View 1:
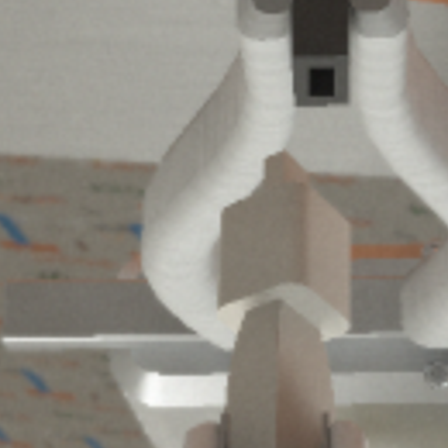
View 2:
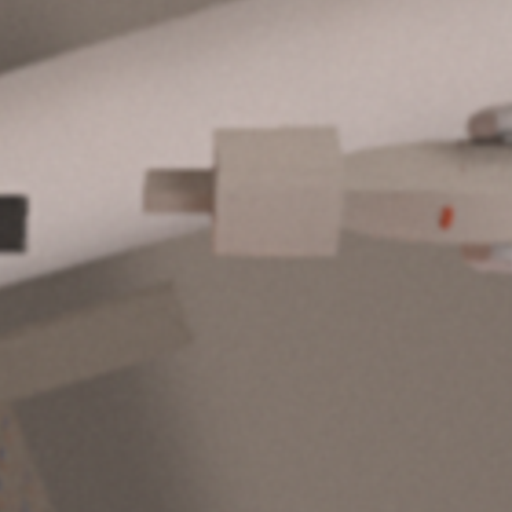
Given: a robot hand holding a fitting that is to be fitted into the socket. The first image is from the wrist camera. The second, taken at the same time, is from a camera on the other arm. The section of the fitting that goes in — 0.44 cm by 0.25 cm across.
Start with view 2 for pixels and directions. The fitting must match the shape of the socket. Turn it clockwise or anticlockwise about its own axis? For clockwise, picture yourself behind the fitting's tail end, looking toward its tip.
Clockwise

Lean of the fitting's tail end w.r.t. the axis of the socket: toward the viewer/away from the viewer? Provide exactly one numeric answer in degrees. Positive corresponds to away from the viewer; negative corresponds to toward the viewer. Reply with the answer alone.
0
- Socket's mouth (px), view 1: (320, 81)
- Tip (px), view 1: (286, 164)
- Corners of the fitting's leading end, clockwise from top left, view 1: (263, 157), (284, 148), (308, 171), (288, 180)
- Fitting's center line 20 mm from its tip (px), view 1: (283, 335)
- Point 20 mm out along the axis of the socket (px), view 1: (320, 239)
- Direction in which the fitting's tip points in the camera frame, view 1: [0.00, -0.87, 0.48]
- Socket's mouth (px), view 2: (24, 224)
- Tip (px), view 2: (143, 190)
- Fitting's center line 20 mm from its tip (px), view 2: (352, 190)
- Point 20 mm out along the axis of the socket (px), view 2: (228, 225)
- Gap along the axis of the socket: 11.7 mm
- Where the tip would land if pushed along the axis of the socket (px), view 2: (26, 190)
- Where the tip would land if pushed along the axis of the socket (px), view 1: (288, 74)
